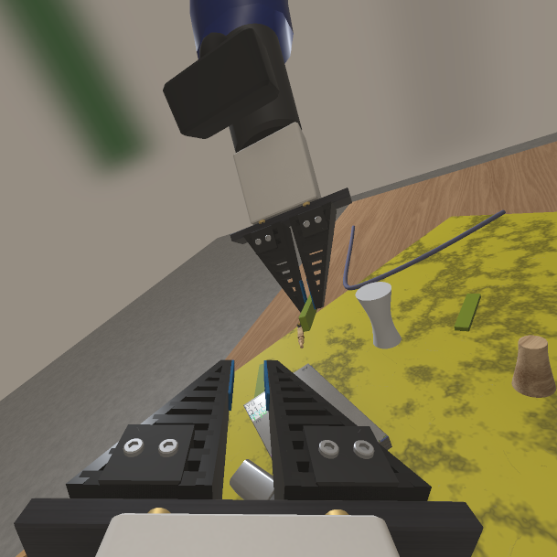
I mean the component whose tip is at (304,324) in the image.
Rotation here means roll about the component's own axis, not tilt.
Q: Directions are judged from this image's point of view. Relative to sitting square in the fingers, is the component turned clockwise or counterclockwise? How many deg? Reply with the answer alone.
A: 0 degrees
